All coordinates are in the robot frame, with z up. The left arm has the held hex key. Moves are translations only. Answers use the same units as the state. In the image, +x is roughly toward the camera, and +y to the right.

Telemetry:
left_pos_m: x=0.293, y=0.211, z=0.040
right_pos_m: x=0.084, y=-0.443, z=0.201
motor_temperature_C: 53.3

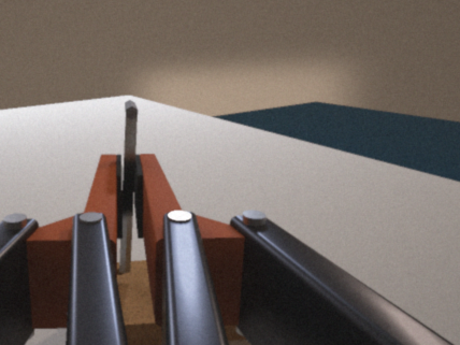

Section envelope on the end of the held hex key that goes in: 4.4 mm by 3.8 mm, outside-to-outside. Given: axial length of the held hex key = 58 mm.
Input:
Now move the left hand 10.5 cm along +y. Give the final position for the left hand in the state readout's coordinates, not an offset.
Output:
x=0.293, y=0.316, z=0.040
